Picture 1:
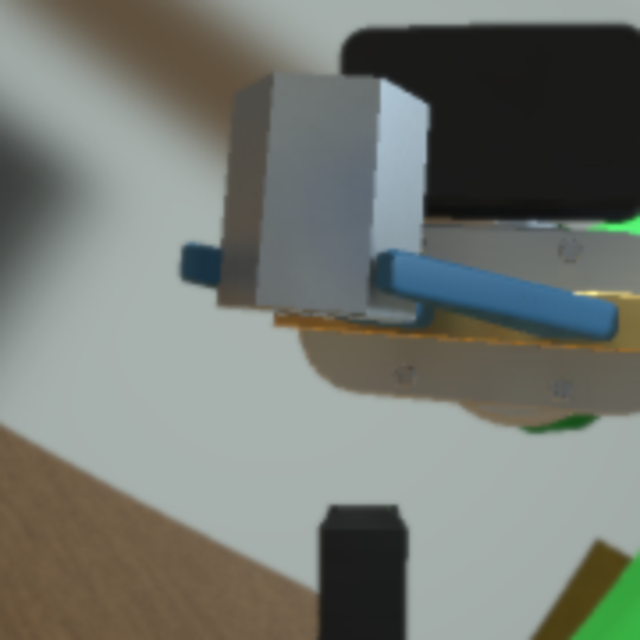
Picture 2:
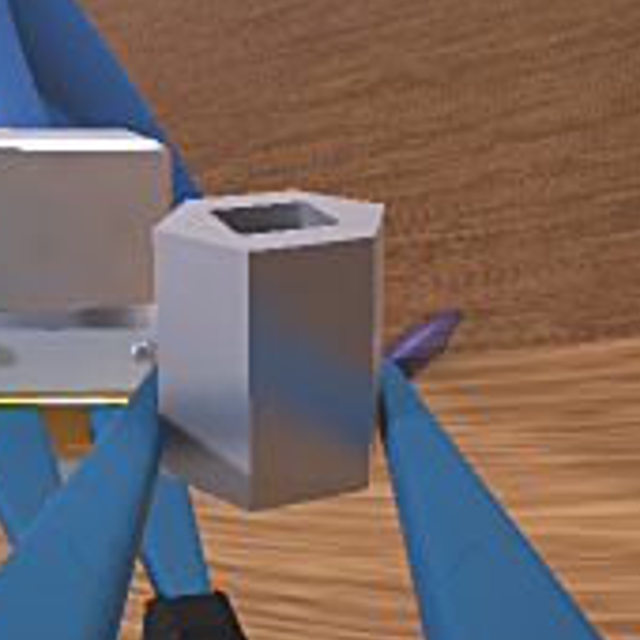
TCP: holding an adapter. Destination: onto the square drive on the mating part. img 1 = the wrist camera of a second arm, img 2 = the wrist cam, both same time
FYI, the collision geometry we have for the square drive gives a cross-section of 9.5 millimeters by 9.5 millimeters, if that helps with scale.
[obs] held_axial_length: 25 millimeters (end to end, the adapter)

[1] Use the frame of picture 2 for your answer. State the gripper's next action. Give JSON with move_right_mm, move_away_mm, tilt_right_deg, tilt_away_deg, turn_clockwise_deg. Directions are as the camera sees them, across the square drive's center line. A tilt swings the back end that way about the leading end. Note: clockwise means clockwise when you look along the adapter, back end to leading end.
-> {"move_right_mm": -5.8, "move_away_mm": -0.2, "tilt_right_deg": 6, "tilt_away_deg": -3, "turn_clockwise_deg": 0}

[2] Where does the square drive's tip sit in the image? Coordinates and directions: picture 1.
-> (363, 507)

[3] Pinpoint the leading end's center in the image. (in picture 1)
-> (315, 314)

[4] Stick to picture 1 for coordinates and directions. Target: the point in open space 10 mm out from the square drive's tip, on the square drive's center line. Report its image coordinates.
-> (363, 416)

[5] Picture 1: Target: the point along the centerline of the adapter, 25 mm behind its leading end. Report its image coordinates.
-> (330, 99)

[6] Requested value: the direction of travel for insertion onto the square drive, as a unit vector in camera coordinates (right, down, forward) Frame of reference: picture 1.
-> [0.00, 0.99, -0.14]

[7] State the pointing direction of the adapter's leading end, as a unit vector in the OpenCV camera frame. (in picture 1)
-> [-0.08, 1.00, -0.04]

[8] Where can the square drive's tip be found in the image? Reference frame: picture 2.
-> (197, 610)

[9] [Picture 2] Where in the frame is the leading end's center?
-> (273, 457)

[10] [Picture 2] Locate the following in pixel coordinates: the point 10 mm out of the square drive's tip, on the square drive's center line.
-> (205, 541)

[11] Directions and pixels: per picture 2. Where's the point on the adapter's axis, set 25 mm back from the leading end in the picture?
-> (273, 218)

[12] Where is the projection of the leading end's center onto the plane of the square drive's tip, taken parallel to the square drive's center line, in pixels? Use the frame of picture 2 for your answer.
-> (250, 615)

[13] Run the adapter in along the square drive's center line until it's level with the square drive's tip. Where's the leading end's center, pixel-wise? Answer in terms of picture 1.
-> (314, 505)

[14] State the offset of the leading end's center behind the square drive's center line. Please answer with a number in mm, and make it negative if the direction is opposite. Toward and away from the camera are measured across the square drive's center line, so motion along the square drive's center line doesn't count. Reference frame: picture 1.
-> +2

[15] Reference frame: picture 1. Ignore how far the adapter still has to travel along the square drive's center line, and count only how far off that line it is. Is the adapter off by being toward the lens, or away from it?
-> Away from the lens, 2 mm.

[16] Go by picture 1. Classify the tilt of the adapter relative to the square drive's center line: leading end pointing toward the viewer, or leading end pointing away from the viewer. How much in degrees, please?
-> away, 5 degrees

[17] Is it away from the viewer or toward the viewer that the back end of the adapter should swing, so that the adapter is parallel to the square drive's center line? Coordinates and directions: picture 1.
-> away
